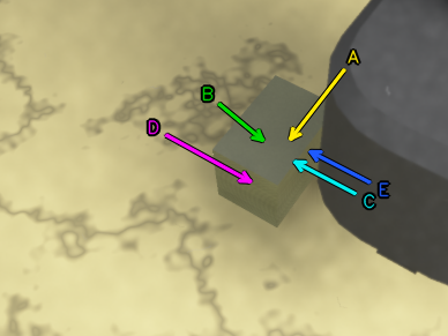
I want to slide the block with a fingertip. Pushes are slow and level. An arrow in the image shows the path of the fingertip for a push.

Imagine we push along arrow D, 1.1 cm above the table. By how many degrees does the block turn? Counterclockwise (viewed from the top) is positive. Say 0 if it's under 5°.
27
